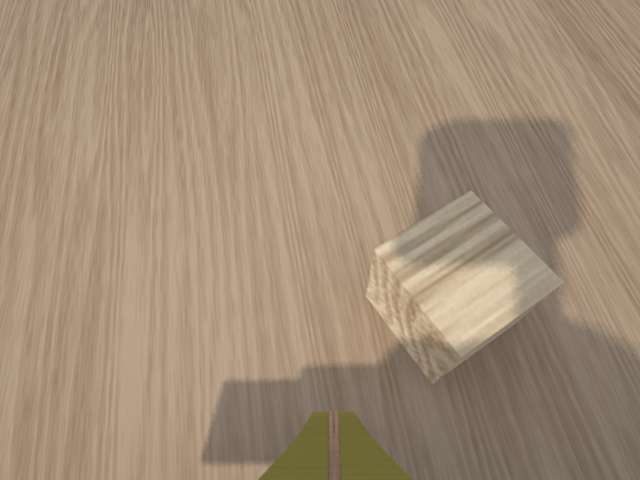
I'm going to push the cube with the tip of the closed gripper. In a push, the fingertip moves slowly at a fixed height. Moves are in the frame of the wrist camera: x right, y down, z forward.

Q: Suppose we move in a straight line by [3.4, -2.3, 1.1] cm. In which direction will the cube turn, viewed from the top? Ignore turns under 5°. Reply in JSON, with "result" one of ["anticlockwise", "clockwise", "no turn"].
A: {"result": "anticlockwise"}

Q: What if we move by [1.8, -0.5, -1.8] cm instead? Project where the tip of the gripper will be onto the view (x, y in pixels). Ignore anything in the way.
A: [428, 431]

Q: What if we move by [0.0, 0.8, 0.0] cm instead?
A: [333, 453]

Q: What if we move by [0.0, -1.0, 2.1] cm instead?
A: [331, 350]

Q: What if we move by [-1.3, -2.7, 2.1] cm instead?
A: [286, 289]

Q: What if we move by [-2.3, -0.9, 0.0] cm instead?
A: [234, 381]
